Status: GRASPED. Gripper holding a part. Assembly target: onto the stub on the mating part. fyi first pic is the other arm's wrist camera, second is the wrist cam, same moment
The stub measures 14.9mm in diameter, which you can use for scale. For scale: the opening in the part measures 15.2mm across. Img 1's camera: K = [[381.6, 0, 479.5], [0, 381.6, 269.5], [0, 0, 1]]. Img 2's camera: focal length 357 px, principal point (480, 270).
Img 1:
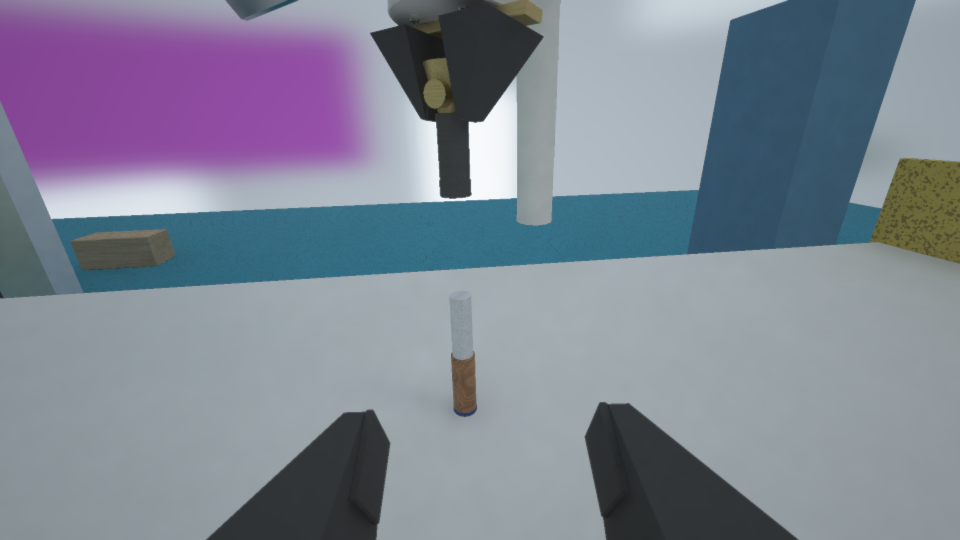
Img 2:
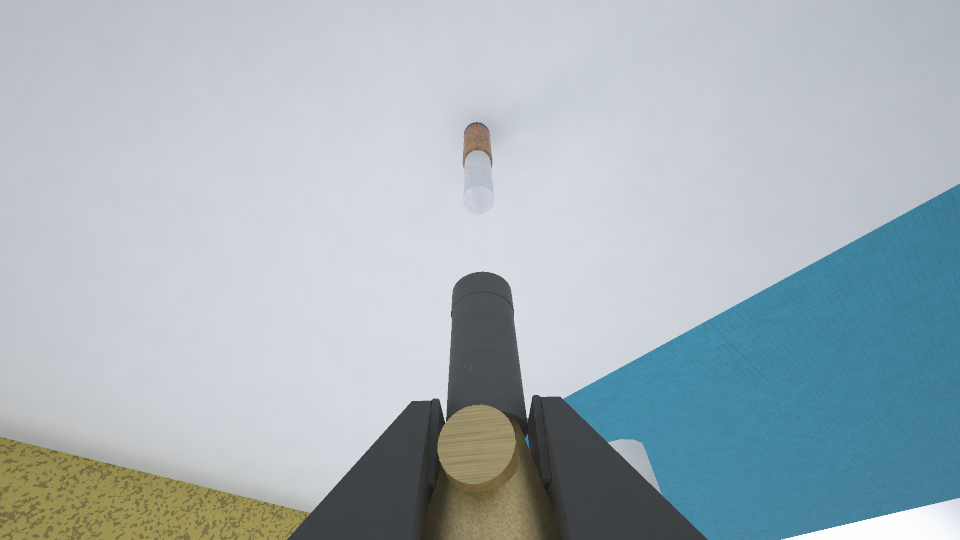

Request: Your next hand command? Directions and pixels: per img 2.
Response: It's lined up and straight, so slide it straight on.
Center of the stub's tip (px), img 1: (460, 295)
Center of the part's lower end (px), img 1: (455, 195)
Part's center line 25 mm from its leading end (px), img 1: (453, 153)
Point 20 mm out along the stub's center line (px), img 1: (459, 267)
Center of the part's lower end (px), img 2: (481, 294)
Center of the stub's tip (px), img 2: (478, 200)
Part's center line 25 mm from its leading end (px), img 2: (484, 355)
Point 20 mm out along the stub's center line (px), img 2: (479, 221)
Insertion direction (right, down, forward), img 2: [-0.02, -0.62, 0.78]
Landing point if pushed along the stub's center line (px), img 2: (478, 200)
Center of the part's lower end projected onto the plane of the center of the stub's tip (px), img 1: (460, 295)
